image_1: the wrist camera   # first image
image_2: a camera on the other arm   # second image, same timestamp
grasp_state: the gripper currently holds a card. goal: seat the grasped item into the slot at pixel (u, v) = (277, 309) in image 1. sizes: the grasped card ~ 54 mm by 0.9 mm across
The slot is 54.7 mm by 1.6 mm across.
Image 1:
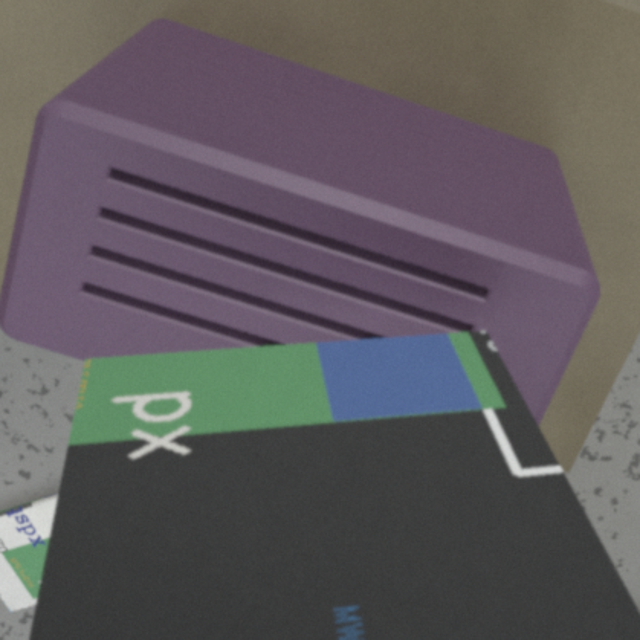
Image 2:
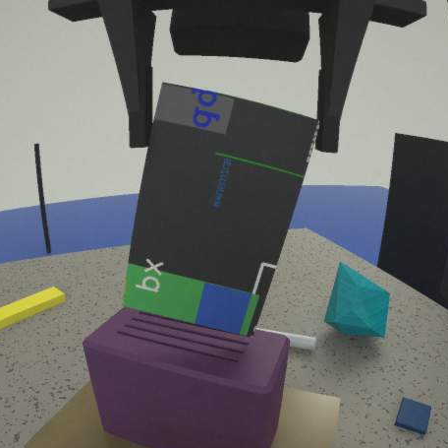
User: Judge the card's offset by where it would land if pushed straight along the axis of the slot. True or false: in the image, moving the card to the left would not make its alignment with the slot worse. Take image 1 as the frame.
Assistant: True
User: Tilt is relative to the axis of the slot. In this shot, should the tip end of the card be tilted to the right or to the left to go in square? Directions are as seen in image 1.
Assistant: It should be tilted to the right.
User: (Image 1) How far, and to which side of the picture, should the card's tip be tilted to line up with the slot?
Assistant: 12° to the right
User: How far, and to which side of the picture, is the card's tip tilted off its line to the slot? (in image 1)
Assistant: 12° to the left
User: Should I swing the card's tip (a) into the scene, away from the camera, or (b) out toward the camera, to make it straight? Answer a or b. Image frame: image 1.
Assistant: b
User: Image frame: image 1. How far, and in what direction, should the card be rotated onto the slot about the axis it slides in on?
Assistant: 17 degrees clockwise
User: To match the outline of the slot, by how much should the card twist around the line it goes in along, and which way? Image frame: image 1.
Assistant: Clockwise, 17°.
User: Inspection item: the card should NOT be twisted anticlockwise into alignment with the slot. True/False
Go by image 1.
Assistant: True
